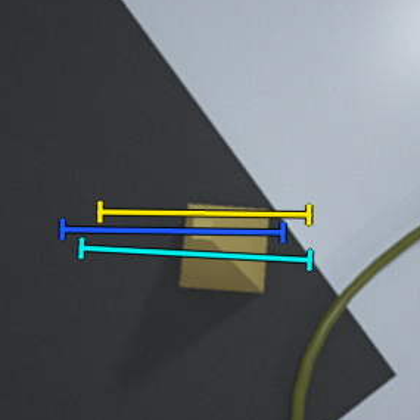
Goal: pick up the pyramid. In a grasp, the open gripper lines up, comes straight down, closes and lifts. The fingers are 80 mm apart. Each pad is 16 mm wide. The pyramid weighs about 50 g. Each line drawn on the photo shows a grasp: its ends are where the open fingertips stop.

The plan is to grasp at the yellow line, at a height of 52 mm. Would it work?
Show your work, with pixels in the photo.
Open fingertips: (100, 212) and (308, 214)
Way in: clear.
The fingers overlap it by 32 mm from their tips.
Width at the pads: 18 mm
Once gripped, the pads press on it about 10° from head-on.
Weight: about 50 g
Center of mass: (220, 244), 6 mm horizontally from the middle of where it's gripped
The pads can hold that.
Answer: Yes.
